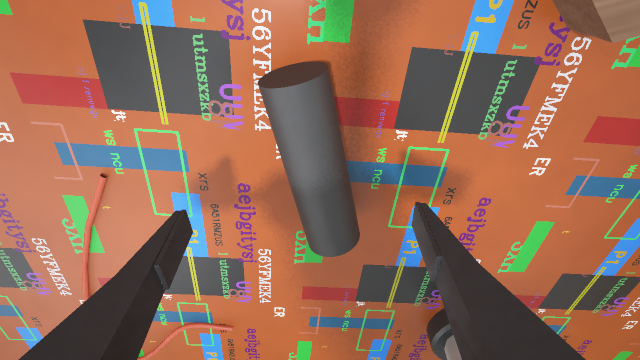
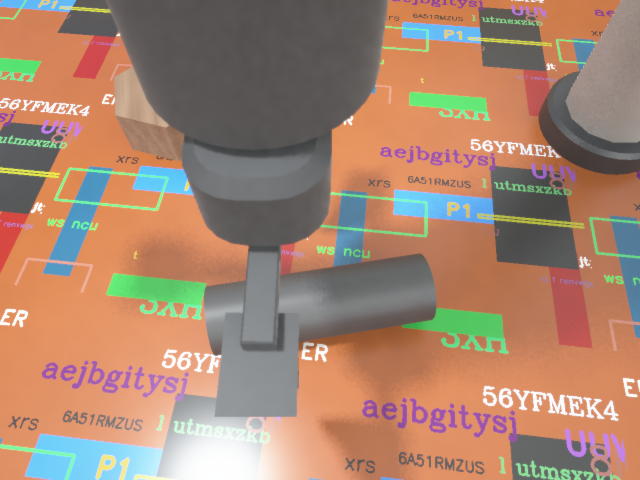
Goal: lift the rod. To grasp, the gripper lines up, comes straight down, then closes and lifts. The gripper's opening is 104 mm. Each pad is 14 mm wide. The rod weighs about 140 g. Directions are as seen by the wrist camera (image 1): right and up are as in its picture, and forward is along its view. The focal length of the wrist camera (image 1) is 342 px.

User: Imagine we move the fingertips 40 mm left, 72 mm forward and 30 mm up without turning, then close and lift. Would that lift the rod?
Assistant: No.

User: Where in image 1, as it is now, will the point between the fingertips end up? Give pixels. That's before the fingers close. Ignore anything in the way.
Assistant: [248, 161]

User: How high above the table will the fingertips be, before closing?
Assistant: 9 mm

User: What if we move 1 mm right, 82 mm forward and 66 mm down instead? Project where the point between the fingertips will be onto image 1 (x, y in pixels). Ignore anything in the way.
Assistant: [308, 298]

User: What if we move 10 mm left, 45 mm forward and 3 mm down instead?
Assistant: [289, 214]
